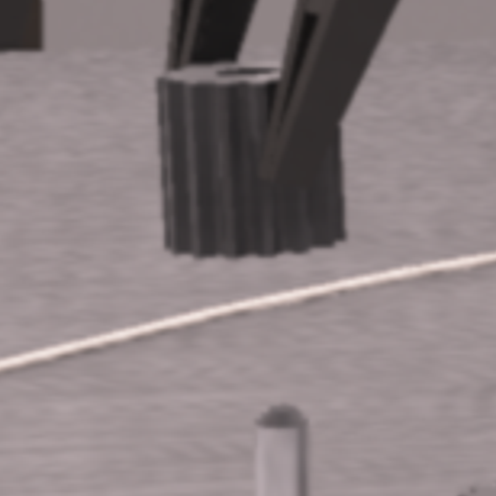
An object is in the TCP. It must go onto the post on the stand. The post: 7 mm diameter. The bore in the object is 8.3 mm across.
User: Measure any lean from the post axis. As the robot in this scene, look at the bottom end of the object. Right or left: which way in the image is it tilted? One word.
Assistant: right
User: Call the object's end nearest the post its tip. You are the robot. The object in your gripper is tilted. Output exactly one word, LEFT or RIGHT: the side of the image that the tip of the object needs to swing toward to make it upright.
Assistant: LEFT
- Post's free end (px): [282, 408]
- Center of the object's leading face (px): [256, 242]
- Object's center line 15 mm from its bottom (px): [250, 124]
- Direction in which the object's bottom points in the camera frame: [0.04, 1.00, 0.07]
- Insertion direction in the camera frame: [0.00, 0.99, 0.12]
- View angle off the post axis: 74.0°
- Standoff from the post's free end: 21.5 mm
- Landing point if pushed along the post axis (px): [258, 409]
